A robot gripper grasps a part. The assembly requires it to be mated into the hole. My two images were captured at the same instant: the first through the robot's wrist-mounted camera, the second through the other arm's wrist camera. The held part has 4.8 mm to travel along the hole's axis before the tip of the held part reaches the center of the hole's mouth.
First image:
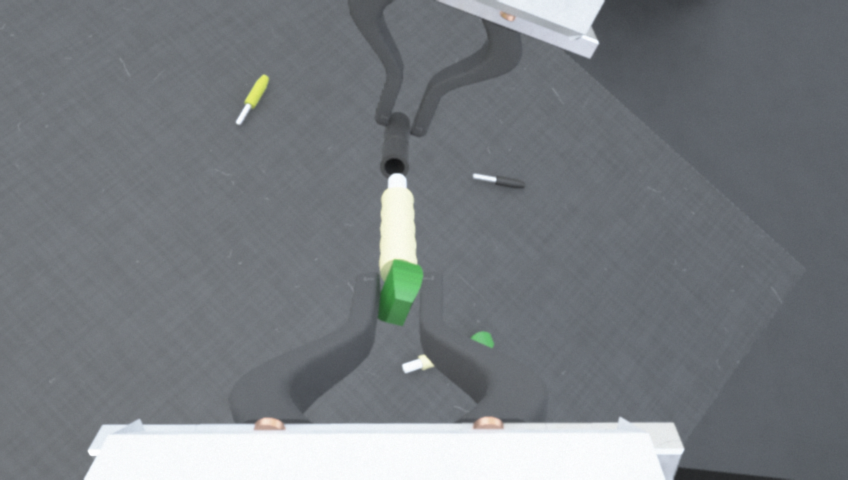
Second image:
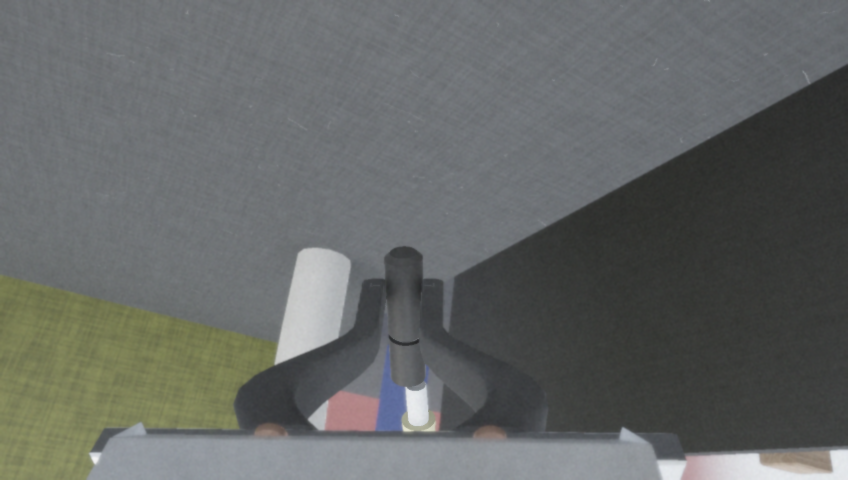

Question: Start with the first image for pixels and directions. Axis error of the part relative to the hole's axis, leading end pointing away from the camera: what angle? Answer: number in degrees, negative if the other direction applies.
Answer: 0
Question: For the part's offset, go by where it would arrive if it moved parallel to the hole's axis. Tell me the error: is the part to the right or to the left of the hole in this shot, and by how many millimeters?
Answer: To the right, 1 millimeter
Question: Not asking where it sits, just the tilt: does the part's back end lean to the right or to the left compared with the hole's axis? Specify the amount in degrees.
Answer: 2 degrees right
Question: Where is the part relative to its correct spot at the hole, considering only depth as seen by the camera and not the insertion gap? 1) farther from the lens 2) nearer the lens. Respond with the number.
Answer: 1
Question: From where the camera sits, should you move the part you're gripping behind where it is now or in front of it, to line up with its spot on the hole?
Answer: In front
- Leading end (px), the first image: (397, 181)
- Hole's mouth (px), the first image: (394, 167)
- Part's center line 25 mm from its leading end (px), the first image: (397, 222)
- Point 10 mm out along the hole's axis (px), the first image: (393, 182)
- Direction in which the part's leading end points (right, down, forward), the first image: [-0.04, -0.57, 0.82]
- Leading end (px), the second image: (415, 384)
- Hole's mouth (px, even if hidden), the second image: (408, 375)
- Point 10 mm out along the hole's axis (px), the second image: (409, 404)
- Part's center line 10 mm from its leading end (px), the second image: (418, 413)
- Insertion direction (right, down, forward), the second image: [-0.02, -0.89, -0.45]
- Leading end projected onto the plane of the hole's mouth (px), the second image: (415, 370)
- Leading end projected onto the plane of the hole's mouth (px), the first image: (397, 174)
